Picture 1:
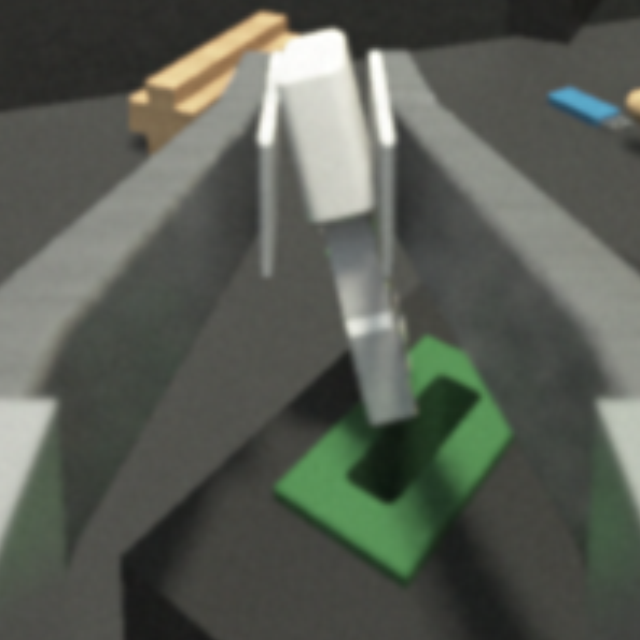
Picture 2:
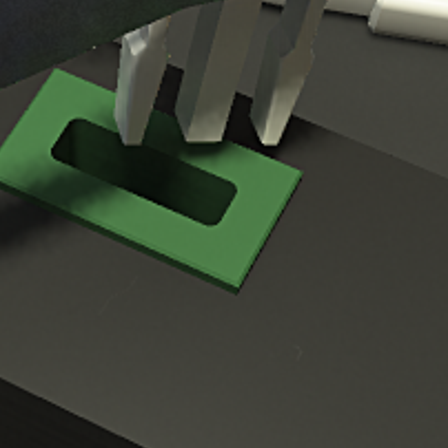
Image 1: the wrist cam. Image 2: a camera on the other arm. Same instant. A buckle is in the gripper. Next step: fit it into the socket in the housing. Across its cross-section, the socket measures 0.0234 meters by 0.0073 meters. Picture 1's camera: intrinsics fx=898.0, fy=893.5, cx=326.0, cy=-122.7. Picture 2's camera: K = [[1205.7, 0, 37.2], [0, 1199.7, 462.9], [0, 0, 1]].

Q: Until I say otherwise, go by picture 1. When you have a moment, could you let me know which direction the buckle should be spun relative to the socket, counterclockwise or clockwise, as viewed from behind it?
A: Clockwise

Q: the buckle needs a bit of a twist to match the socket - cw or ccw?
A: cw

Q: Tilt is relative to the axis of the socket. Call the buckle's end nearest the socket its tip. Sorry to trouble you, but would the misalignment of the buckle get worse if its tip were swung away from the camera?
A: No

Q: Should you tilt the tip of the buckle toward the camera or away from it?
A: away

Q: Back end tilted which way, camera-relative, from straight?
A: Away from the camera.

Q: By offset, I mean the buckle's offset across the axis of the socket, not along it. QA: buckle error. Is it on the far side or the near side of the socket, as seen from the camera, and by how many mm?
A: Far side, 6.8 mm

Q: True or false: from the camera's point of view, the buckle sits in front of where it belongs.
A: False

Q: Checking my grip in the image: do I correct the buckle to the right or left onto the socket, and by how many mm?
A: Right, 3.8 mm

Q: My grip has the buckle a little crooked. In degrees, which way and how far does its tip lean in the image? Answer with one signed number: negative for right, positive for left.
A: -15°

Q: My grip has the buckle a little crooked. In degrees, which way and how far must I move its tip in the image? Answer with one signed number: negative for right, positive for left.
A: 15°

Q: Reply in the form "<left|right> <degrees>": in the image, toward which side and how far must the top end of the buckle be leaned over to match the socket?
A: right 15
